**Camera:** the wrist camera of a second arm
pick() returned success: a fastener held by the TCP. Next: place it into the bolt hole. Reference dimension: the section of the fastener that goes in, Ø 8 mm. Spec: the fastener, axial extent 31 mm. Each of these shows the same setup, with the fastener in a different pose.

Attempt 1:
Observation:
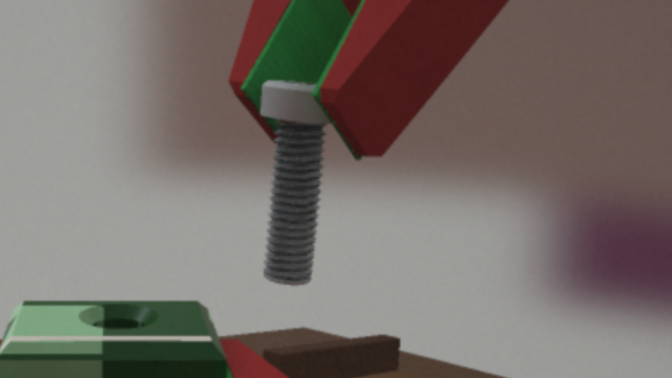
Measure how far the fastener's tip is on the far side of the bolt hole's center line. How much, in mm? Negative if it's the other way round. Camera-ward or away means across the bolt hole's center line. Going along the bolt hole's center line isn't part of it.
+11
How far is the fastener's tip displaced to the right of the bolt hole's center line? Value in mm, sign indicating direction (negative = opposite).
+25
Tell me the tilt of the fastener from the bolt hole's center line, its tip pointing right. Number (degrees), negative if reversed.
-2

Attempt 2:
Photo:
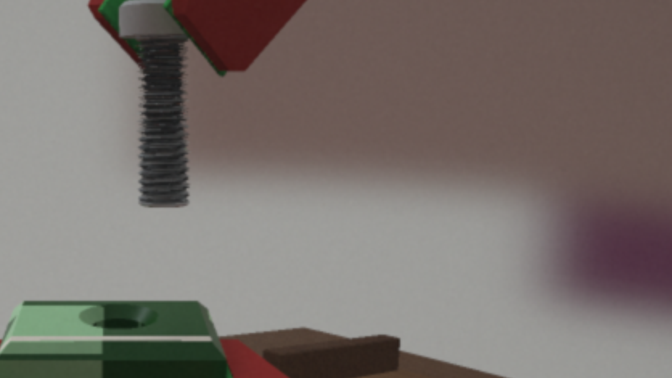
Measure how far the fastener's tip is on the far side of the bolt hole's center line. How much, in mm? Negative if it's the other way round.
+7
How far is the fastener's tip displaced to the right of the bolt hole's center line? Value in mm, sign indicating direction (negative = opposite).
+7
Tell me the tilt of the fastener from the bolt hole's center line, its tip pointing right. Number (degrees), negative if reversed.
+1

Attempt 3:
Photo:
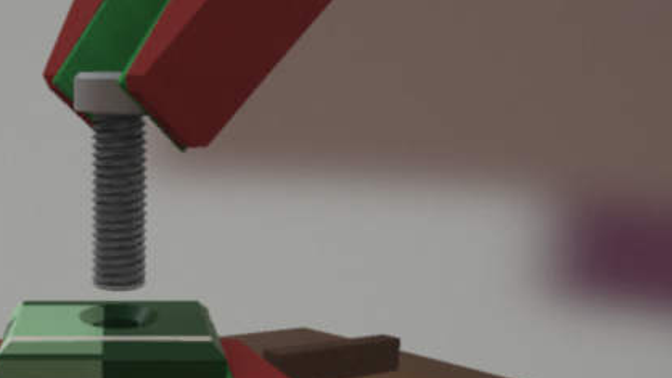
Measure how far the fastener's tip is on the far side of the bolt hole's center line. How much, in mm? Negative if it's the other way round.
0
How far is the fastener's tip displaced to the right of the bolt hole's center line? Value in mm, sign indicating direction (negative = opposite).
0
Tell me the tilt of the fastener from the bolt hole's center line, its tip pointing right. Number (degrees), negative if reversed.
0

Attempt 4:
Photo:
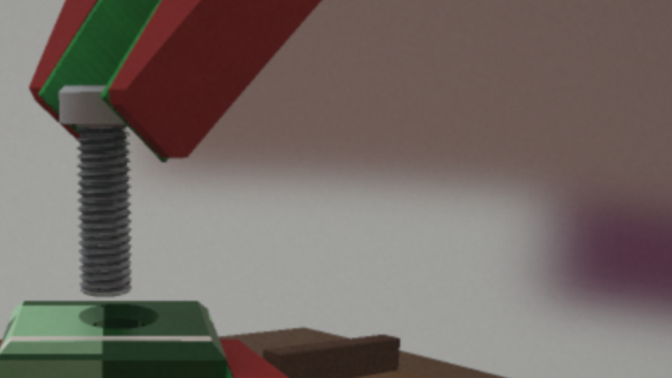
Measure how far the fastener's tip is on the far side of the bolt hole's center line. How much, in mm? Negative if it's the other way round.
+3
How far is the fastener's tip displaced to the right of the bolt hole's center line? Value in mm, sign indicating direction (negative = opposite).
-2
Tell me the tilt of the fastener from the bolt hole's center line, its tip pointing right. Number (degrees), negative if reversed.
+1

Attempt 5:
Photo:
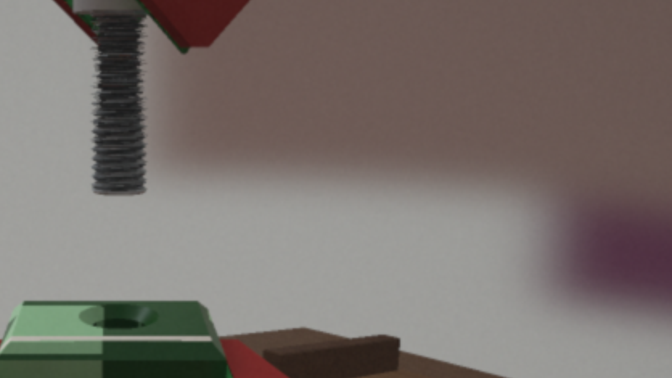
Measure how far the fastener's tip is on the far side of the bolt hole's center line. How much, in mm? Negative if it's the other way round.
0
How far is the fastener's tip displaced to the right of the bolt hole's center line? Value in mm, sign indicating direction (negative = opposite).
0
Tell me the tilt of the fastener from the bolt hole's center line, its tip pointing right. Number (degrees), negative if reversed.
0

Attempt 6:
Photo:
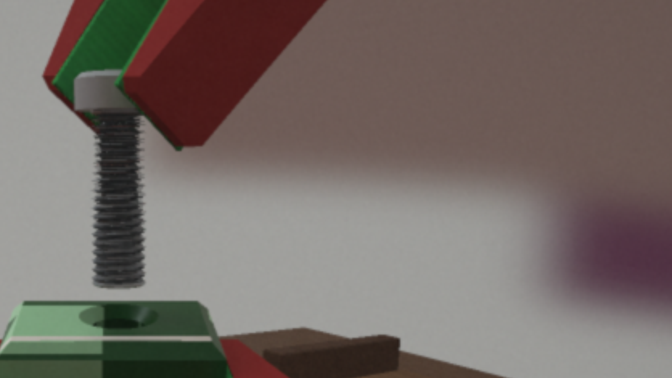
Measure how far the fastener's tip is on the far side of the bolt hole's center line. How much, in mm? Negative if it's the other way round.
0
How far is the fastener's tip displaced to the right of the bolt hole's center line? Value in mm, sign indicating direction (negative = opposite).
0
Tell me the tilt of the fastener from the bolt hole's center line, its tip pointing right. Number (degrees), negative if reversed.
0

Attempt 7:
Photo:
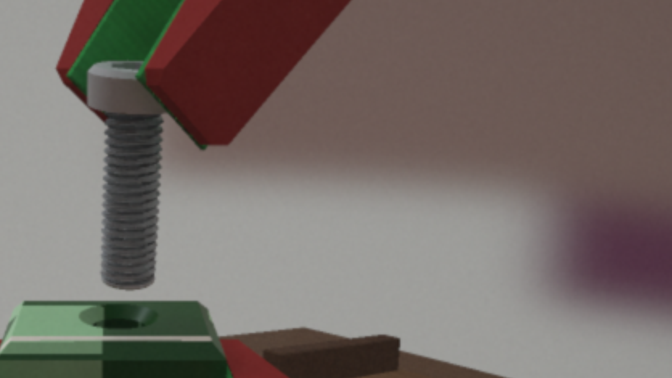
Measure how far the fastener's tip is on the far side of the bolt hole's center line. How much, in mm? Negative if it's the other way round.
-2
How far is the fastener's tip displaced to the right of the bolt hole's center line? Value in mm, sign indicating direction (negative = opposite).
+1
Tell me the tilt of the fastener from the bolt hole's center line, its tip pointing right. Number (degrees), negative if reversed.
-2

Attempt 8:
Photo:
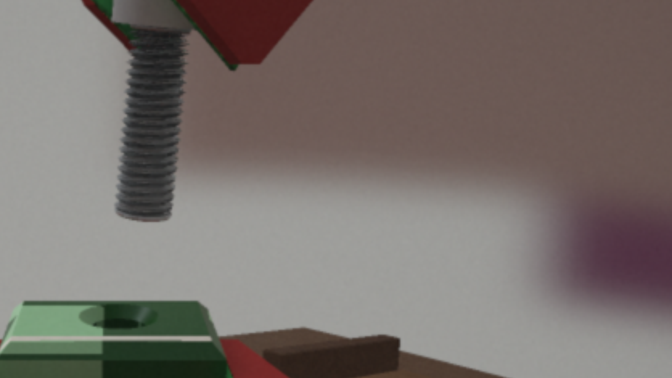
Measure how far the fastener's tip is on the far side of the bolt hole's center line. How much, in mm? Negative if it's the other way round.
-6
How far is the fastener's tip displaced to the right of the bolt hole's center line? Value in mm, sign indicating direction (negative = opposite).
+3
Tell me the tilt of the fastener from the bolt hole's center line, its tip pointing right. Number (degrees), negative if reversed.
-5
